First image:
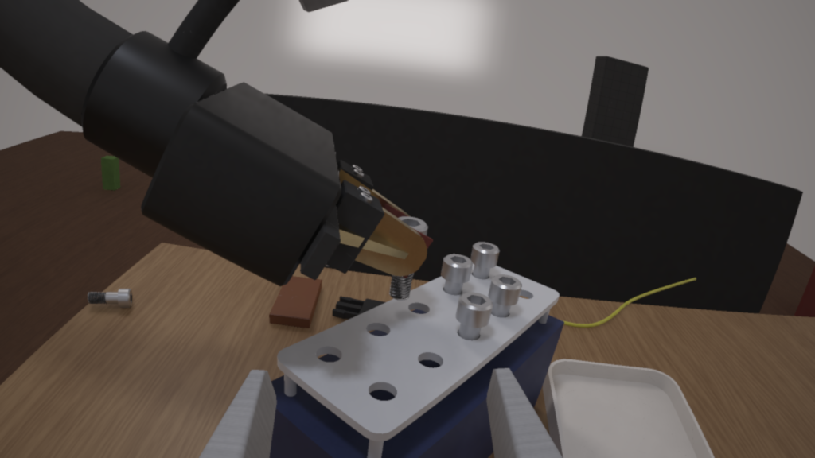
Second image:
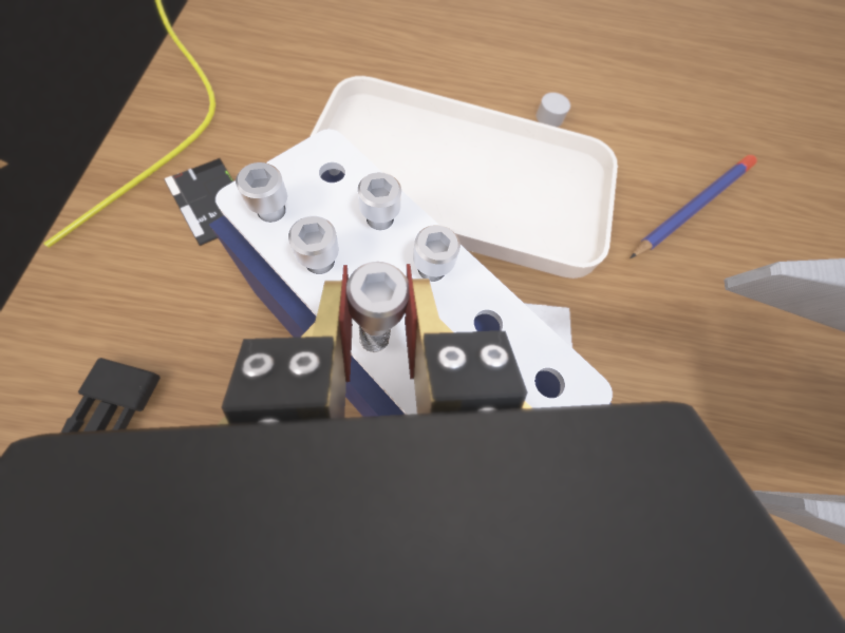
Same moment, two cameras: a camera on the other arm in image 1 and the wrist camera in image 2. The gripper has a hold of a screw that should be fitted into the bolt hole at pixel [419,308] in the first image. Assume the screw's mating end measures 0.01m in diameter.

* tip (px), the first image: (399, 295)
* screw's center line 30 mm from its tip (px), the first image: (408, 238)
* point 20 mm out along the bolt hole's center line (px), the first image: (425, 271)
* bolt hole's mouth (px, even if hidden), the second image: (372, 316)
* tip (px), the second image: (374, 338)
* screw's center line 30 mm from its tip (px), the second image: (377, 300)
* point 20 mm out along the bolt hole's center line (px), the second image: (370, 292)
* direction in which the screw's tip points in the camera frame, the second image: [-0.14, 0.38, 0.91]
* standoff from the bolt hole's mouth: 7 mm
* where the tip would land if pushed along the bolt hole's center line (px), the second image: (374, 345)
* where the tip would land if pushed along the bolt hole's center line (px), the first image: (397, 308)

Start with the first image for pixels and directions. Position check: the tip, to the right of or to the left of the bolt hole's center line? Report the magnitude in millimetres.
left, 10 mm

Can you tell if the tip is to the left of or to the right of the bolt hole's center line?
left

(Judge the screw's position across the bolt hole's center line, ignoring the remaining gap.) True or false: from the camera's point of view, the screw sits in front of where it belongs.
True

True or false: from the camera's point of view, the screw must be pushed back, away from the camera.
True

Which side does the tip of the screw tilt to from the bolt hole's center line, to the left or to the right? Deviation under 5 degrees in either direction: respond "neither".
neither

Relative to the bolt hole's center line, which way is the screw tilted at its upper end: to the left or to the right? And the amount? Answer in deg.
right, 1 degree

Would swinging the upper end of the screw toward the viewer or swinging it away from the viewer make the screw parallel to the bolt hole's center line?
away
